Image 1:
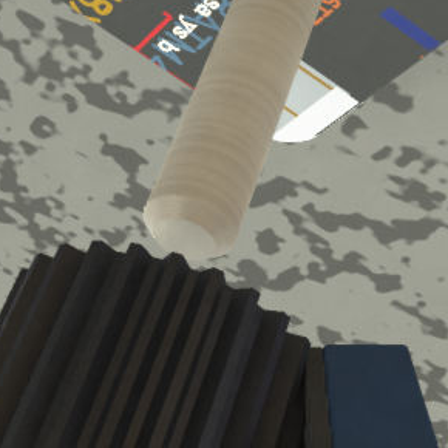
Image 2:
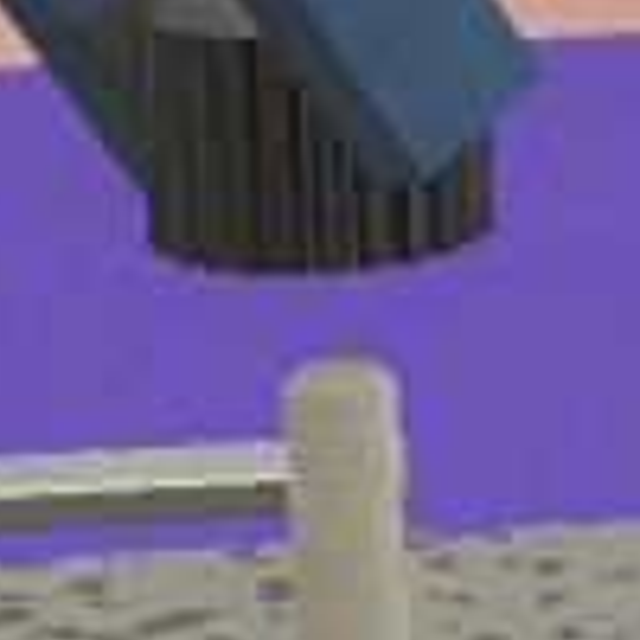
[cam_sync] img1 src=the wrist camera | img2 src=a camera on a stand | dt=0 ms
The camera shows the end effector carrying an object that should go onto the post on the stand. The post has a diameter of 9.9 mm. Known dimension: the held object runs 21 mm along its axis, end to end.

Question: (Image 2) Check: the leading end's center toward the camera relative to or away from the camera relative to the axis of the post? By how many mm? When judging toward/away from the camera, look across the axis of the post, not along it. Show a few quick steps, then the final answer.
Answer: Image 2: leading end at (322,234), post at (339,367)
Image 1: leading end at (165,342), post at (184,239)
Let g be the gap along the axis, d the offset away from image 2's camera, and s the offset to the right in image 2
s ≈ -1.0 mm
In image 2 it looks 11.9 mm out along the axis: 0.96 g + 0.26 d = 11.9
In image 1 it looks 1.9 mm across the axis (right is positive): 0.97 d - 0.23 s = 1.9
Solving: g = 11.9 mm, d = 1.7 mm
Answer: away, 1.7 mm

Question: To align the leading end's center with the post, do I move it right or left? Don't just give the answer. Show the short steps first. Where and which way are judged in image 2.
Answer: Leading end at (322,234), post at (339,367)
Gap along the axis ≈ 11.8 mm
Pushed straight on, it lands at (327,363)
Its miss has a component of 11.6 px left
Scale that way ≈ 11.35 px/mm
Offset = 11.6 / 11.35 = 1.0 mm
Answer: right

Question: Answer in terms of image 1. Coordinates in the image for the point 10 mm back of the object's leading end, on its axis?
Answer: (129,436)

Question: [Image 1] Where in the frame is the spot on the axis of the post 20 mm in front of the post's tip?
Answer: (116,413)

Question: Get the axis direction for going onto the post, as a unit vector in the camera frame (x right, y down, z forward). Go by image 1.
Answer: [0.28, -0.68, 0.68]

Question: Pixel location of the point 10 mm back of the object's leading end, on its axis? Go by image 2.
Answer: (317,124)

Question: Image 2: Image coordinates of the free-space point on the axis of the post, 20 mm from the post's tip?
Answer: (329,148)

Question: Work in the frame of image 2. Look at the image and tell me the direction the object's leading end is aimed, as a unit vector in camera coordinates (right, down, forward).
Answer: [0.02, 0.99, 0.15]

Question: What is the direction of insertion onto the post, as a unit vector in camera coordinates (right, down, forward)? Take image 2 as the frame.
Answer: [0.02, 0.99, 0.15]

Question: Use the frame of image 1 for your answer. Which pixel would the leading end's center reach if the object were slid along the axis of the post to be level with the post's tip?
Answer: (203,243)

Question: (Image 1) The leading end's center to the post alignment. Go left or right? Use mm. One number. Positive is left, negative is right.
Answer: +1.9

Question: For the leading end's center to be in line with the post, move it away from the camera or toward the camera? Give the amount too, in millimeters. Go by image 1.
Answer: away, 0.6 mm

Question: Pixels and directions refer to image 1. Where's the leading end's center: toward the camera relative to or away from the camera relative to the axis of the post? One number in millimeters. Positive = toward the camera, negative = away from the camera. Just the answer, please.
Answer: +0.6

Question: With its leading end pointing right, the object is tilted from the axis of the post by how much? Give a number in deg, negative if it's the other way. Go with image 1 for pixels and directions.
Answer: 0
